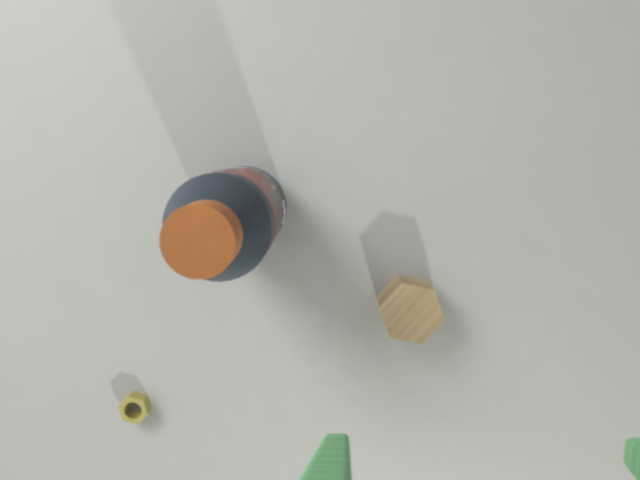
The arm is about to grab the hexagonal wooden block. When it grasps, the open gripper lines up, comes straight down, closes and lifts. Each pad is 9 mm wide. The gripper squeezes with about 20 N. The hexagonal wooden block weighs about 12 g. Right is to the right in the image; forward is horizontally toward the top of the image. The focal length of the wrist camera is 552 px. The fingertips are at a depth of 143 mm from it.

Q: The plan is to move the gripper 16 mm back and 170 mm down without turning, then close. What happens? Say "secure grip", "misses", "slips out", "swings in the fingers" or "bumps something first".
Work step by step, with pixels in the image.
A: Open fingertips: (338, 311) and (463, 312)
Their height above the table: 12 mm
Way in: clear.
The fingers overlap it by 10 mm from their tips.
Width at the pads: 35 mm
Once gripped, the pads press on it about 10° from head-on.
Weight: about 12 g
Center of mass: (409, 308), 2 mm horizontally from the middle of where it's gripped
The pads can hold that.
Answer: secure grip

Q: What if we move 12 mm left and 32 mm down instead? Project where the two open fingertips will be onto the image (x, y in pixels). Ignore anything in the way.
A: (307, 392) and (532, 395)

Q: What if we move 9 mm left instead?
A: (313, 446) and (587, 450)

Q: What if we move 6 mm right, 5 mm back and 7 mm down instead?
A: (371, 452) and (633, 456)

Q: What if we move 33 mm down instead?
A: (345, 391) and (570, 394)

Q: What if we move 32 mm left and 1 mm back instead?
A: (227, 447) and (500, 451)

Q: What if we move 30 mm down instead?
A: (345, 395) and (573, 397)
